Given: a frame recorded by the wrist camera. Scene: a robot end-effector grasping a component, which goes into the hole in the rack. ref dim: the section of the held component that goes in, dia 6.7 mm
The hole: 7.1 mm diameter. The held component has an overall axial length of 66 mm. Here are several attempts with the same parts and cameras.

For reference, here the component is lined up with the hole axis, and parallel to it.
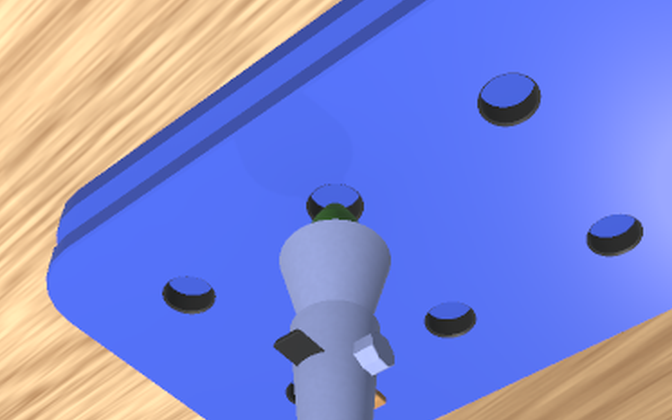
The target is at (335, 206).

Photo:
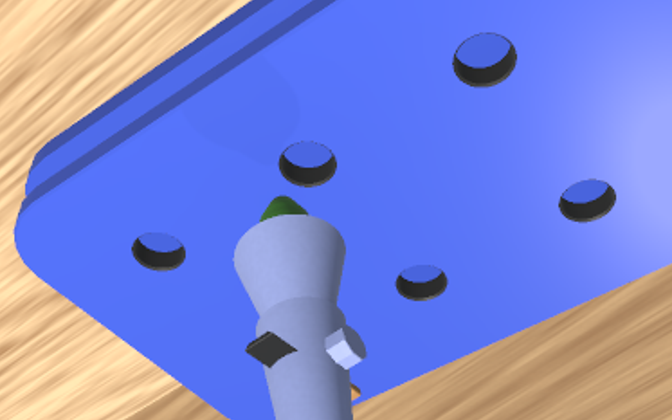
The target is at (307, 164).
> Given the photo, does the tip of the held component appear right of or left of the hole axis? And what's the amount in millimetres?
left, 3 mm
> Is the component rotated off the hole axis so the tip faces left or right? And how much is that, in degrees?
left, 8°
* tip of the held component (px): (282, 205)
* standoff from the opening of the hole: 5 mm

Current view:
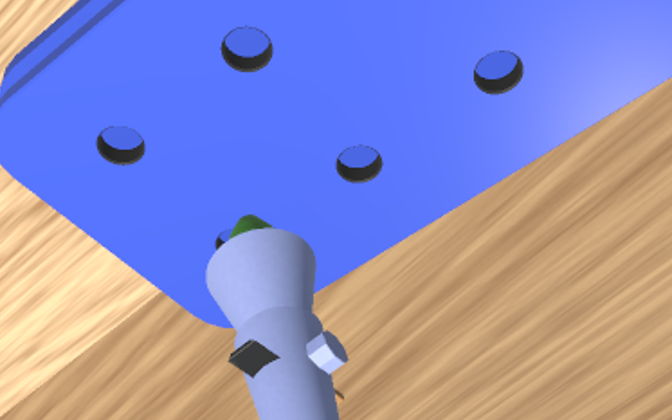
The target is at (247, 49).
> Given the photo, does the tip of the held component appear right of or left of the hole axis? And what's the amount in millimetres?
0 mm
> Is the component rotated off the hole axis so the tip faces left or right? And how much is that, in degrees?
left, 10°
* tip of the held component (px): (248, 224)
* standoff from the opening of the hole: 34 mm

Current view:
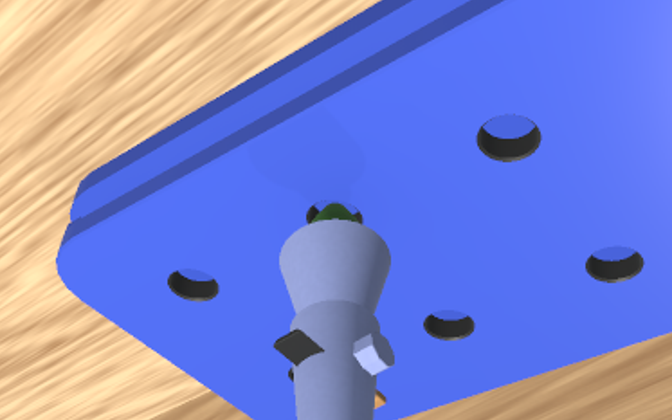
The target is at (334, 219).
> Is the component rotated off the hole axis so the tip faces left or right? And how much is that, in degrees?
left, 5°
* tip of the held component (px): (335, 212)
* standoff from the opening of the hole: 0 mm

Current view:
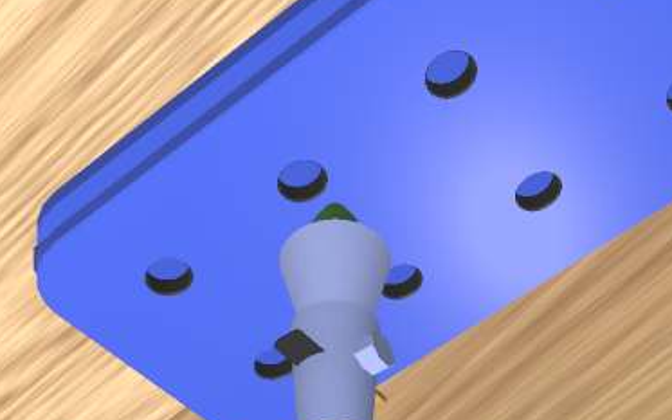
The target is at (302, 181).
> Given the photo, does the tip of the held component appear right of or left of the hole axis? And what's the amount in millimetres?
right, 3 mm
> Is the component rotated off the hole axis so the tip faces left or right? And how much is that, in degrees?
right, 10°
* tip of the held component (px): (335, 212)
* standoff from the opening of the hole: 20 mm

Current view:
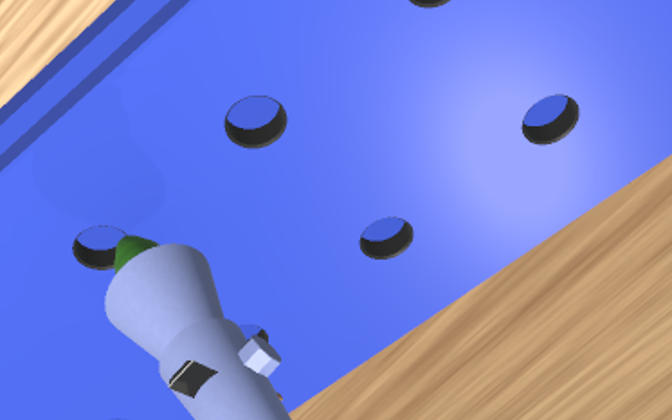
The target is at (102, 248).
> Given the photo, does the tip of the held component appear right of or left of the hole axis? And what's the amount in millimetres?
right, 3 mm
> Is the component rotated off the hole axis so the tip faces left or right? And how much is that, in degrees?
left, 19°
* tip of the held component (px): (128, 245)
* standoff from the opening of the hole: 2 mm

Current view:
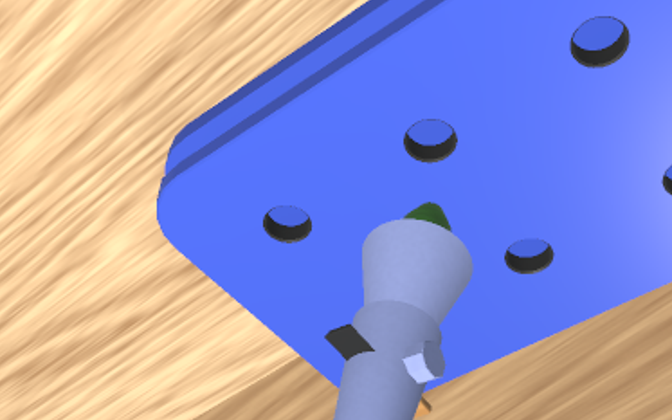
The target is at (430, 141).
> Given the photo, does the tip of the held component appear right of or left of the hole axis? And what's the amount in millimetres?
0 mm
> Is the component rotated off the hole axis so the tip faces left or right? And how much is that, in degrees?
right, 11°
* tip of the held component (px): (430, 211)
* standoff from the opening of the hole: 19 mm

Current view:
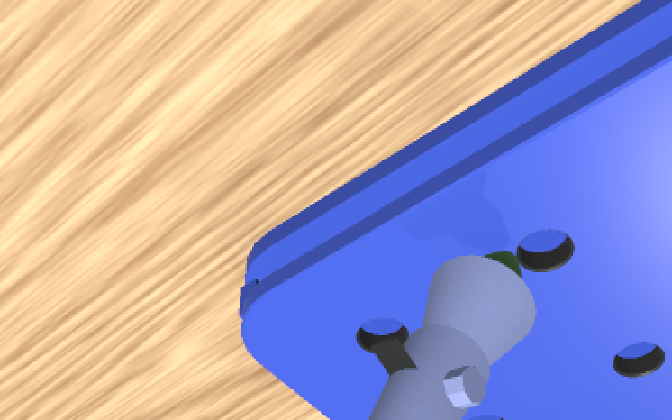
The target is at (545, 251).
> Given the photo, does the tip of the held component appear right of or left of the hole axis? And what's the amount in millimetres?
left, 5 mm
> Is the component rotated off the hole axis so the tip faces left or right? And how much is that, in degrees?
right, 23°
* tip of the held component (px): (506, 260)
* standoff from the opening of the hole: 2 mm
